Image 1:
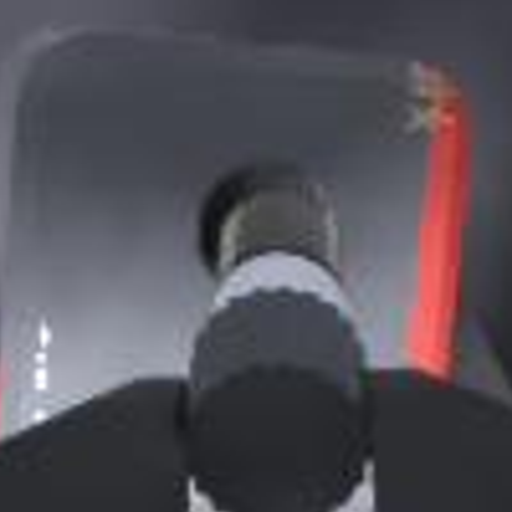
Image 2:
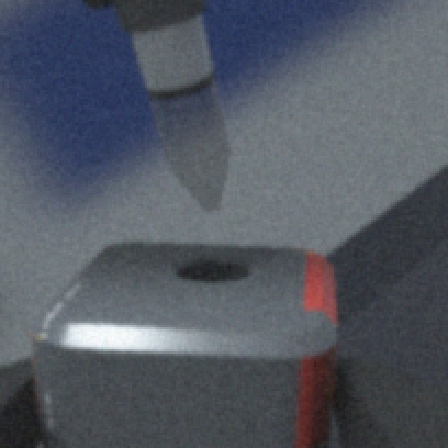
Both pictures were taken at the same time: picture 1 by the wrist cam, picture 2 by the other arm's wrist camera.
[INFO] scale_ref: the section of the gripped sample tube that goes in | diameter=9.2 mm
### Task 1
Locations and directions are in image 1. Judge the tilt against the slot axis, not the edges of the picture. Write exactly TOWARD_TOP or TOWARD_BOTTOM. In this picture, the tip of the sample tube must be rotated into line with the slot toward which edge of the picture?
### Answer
TOWARD_BOTTOM
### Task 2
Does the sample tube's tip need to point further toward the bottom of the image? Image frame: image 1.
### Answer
Yes
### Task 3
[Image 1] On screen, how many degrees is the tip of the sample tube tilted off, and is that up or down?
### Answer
15.0°, up
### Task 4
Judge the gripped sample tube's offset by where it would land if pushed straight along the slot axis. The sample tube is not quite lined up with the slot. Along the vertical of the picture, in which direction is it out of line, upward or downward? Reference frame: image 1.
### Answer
Upward
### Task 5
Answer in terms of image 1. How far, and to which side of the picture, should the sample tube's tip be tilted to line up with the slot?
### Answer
11.9° to the left
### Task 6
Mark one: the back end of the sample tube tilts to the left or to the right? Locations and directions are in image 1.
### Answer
left
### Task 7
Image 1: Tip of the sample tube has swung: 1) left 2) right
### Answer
2
